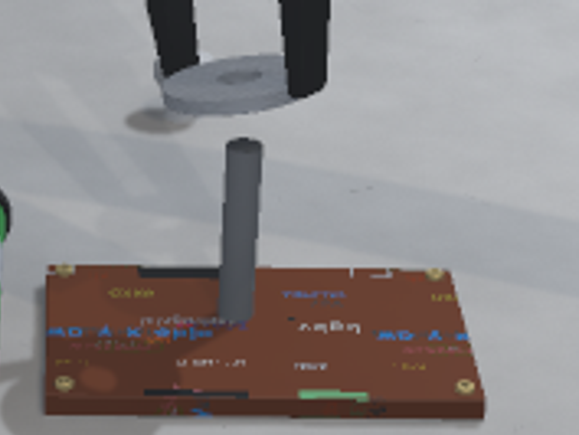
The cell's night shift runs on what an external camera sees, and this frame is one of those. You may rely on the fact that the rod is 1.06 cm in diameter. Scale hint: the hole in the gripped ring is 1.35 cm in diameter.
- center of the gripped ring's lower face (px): [240, 92]
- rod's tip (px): [244, 145]
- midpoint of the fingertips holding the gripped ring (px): [243, 85]
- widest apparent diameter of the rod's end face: 37 px
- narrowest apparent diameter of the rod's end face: 15 px
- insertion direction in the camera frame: [-0.02, 0.78, 0.63]
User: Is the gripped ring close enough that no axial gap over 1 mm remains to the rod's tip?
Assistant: no
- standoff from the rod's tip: 14.4 mm
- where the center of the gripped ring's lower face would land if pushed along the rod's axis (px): [238, 141]
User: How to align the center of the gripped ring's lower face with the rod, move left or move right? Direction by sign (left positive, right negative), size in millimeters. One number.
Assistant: -2.0
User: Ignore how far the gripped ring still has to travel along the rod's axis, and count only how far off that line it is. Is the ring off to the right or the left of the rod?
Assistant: It's off to the left.
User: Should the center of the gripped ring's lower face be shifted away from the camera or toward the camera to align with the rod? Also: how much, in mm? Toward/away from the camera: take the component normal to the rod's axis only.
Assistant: Unclear from this view: somewhere between 9.0 mm toward and 2.0 mm away. I'd look again from closer, or from another side.
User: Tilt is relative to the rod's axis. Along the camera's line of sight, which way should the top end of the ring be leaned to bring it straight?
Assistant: Toward the camera
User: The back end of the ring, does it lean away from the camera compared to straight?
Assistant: Yes
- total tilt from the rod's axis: 11°
